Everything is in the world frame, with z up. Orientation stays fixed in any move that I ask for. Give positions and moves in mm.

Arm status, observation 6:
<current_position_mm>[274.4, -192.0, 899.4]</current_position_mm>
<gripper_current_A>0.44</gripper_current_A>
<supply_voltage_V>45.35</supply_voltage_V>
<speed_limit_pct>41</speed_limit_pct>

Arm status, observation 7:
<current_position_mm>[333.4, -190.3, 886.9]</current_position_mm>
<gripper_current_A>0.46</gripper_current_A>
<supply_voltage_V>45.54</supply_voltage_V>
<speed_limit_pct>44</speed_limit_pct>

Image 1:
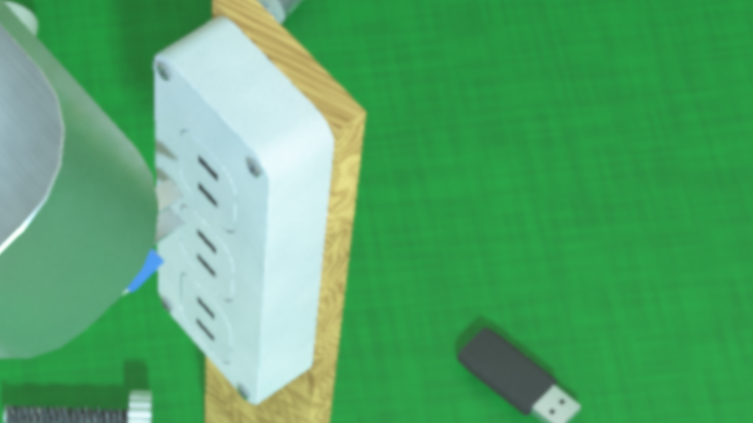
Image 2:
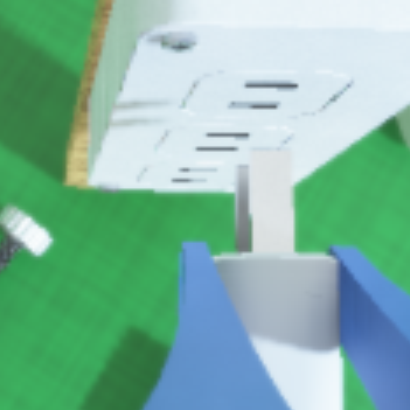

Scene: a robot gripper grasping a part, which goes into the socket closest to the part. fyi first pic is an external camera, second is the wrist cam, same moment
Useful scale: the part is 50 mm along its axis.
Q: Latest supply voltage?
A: 45.54 V
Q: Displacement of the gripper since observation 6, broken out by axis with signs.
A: [59.0, 1.7, -12.5]
